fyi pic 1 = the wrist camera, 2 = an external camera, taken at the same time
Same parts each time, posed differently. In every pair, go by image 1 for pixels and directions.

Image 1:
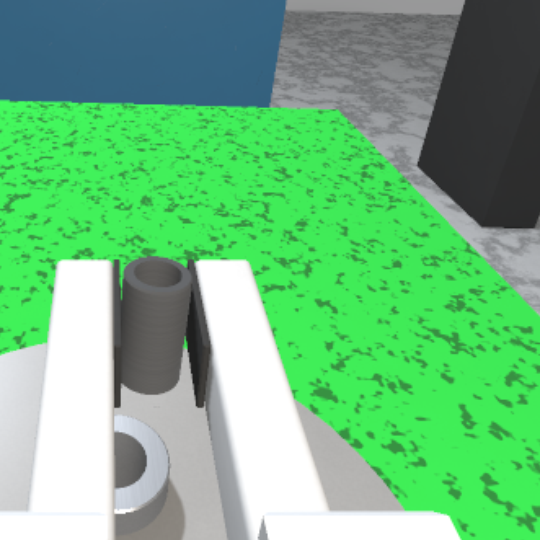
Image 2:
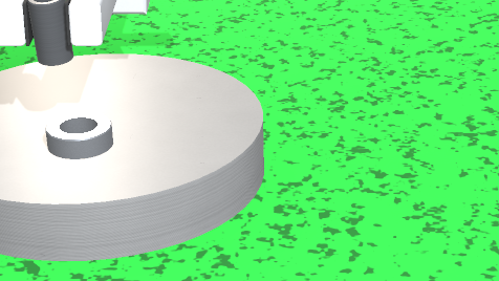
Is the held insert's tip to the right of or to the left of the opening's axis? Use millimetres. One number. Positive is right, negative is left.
5.6
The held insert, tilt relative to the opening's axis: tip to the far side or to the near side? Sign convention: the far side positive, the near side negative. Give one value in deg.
-4.3
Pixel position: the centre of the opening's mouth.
[115, 458]

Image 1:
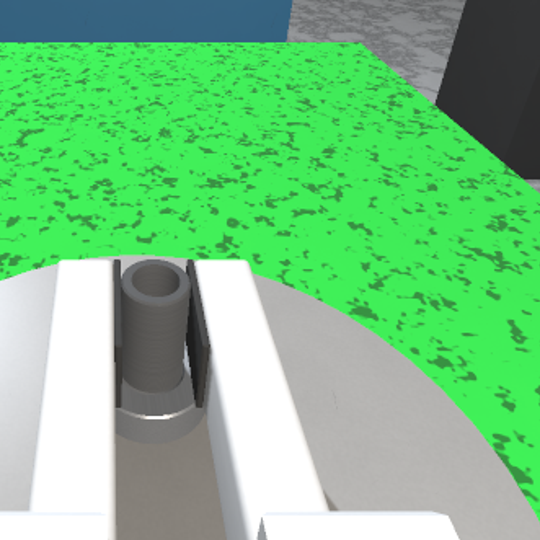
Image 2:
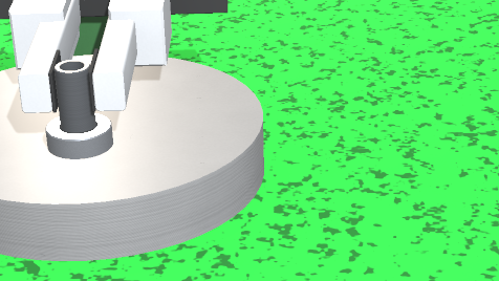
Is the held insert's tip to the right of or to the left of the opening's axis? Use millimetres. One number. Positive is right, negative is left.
0.1
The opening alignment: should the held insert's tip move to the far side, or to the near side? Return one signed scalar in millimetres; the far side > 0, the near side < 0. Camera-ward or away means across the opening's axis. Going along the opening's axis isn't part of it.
0.1
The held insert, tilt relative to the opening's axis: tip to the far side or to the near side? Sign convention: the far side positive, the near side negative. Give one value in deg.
0.1
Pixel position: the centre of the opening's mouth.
[150, 366]
